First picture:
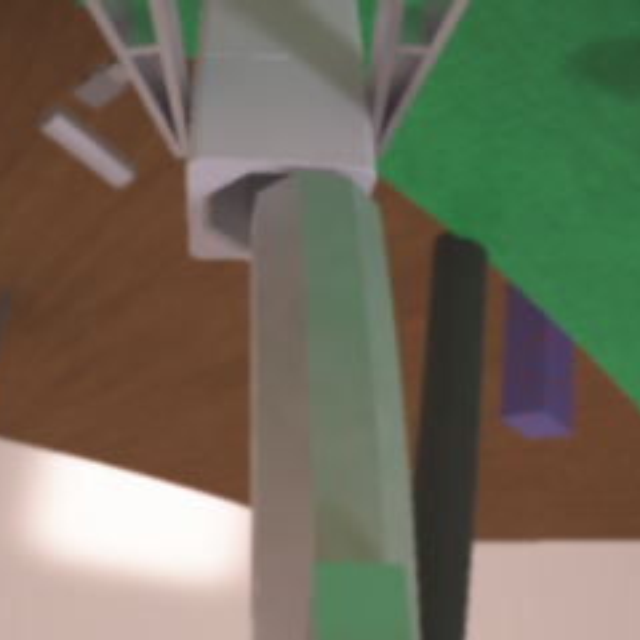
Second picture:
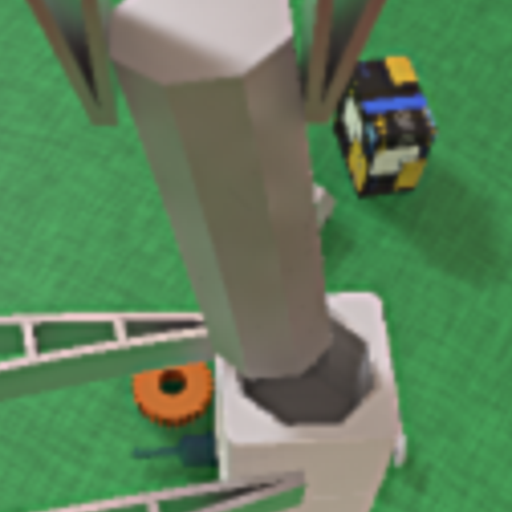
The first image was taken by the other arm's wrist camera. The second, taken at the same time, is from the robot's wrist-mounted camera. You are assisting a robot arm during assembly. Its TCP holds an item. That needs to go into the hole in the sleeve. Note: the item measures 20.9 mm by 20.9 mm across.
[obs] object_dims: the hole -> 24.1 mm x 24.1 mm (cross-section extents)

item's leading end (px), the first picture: [313, 215]
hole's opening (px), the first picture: [275, 216]
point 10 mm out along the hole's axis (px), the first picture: [275, 260]
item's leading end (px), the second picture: [271, 327]
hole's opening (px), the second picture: [306, 364]
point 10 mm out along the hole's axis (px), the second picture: [311, 338]
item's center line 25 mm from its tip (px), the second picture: [255, 254]
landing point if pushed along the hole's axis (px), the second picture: [270, 337]
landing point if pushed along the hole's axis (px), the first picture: [313, 199]
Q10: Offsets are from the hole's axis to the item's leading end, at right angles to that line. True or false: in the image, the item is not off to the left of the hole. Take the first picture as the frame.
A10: True
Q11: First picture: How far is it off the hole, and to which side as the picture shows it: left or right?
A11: 7 mm to the right
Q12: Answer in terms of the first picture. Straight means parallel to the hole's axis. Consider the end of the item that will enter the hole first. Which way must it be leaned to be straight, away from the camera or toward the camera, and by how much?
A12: Toward the camera, 8°
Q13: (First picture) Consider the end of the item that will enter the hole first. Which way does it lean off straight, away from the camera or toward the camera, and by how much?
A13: Away from the camera, 8°
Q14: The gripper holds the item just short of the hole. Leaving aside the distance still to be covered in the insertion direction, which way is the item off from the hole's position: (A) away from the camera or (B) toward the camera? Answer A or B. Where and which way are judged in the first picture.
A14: B
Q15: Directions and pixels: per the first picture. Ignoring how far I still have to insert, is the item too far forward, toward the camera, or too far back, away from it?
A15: It's too far forward.
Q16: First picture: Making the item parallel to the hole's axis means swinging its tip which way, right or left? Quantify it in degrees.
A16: 1° right
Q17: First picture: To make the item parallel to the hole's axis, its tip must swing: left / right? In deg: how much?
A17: 1° right
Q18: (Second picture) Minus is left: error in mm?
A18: -7 mm
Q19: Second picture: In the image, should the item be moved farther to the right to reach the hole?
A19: Yes
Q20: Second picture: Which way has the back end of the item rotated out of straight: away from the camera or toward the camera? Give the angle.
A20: Toward the camera, 2°
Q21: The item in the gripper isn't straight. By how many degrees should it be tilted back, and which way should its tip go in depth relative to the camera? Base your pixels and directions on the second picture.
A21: 2°, tip toward the camera
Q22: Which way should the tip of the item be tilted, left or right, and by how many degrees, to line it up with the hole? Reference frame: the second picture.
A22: Left, 8 degrees
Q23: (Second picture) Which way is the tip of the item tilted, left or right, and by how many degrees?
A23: Right, 8 degrees
